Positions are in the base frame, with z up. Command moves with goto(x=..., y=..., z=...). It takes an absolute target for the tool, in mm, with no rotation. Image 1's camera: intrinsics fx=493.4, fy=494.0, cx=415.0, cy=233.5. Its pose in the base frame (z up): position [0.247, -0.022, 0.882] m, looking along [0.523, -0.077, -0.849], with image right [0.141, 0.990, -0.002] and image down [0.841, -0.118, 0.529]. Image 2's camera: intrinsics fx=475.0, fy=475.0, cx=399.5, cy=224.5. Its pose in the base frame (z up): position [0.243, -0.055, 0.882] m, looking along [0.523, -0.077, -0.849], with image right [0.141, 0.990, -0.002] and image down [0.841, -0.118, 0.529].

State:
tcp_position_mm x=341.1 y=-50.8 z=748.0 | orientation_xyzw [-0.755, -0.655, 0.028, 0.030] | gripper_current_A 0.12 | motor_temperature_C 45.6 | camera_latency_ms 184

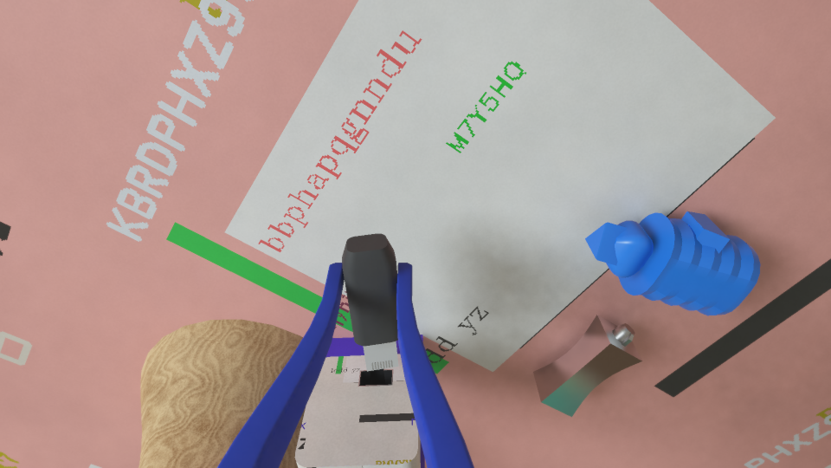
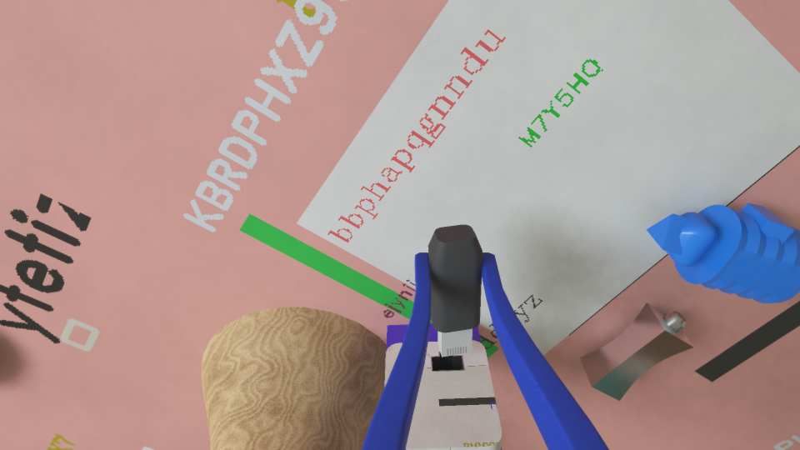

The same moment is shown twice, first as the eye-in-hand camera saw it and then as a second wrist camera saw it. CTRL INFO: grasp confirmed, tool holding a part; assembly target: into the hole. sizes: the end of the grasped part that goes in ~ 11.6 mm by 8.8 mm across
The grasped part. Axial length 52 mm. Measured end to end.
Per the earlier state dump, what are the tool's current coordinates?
x=341.1 y=-50.8 z=748.0

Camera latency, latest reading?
184 ms

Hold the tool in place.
goto(x=341.1, y=-50.8, z=748.0)
